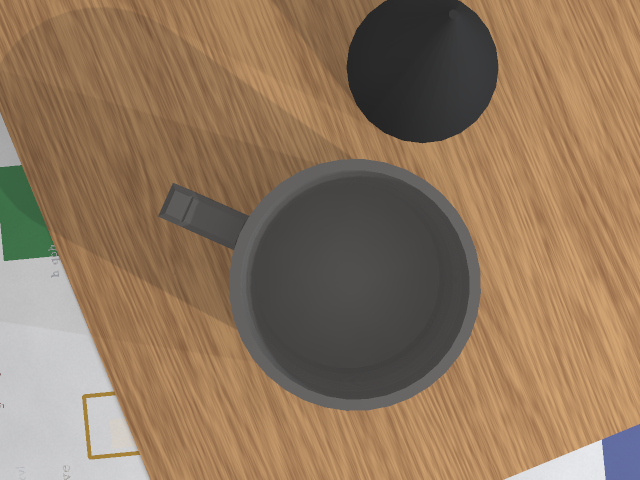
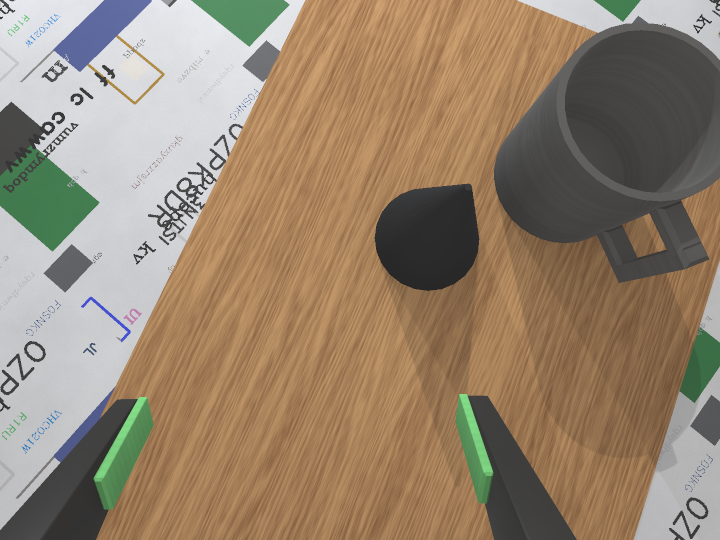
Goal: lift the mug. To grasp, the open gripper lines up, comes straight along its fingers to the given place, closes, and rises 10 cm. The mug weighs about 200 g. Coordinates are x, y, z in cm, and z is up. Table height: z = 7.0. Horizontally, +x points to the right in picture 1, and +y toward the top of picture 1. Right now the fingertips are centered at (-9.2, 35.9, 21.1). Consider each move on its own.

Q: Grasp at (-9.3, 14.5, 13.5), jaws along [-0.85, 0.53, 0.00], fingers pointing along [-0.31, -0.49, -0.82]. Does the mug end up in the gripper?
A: Yes.

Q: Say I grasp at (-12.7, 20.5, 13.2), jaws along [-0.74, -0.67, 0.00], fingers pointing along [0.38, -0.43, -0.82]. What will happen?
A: It's held firmly, and lifts cleanly.

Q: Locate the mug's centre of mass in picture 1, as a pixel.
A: (334, 272)

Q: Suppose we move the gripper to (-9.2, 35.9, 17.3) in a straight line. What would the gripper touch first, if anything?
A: Nothing

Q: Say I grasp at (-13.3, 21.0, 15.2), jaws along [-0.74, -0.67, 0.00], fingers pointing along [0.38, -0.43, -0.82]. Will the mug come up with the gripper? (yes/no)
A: no

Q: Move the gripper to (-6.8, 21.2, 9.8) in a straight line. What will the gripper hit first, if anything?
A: The mug

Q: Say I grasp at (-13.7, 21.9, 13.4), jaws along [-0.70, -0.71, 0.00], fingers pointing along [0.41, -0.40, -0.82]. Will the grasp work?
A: Yes.

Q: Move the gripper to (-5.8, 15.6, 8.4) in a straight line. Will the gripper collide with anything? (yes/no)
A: yes

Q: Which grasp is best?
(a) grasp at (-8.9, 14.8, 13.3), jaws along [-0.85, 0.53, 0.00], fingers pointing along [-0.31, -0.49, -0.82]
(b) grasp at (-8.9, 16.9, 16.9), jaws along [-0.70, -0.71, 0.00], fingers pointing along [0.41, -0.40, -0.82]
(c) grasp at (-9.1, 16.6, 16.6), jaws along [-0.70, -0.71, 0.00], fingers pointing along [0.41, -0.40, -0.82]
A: (a)

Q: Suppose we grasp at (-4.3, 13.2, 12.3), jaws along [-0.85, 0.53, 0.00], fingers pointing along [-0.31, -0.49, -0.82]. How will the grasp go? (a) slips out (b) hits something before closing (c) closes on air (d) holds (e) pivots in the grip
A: b
